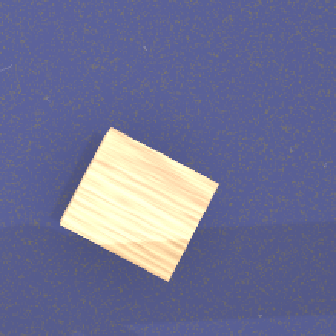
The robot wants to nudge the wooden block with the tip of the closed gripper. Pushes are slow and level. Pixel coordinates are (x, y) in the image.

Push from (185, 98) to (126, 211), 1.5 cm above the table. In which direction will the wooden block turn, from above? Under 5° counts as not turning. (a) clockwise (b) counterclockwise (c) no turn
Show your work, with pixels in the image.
In the image, it goes mostly down.
The center of mass is at (133, 202).
The push's line passes through the center of mass.
Pushing down, through the center of mass, slides it with almost no turn.
Answer: c
